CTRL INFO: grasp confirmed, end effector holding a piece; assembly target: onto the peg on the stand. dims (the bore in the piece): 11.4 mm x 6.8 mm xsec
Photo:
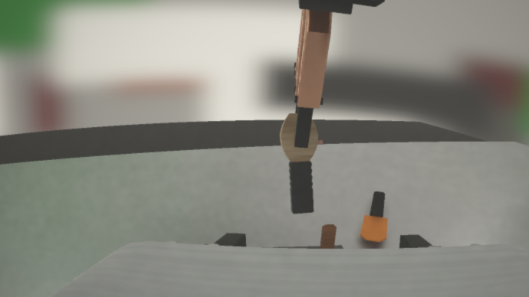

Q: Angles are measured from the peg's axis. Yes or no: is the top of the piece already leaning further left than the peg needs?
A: yes
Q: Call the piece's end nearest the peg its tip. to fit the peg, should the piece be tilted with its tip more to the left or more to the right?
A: left
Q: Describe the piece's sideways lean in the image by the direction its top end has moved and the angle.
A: Left, 7°
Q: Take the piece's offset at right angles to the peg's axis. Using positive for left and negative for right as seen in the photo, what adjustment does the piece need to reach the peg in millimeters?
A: -20 mm
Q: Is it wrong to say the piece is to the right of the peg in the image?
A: Yes
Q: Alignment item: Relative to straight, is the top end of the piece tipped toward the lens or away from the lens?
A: The top end is tipped 11° away from the lens.
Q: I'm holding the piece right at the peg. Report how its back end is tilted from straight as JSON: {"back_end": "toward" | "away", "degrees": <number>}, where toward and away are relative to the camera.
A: {"back_end": "away", "degrees": 11}
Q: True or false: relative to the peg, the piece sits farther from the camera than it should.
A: True
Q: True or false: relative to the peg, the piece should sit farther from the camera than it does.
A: False
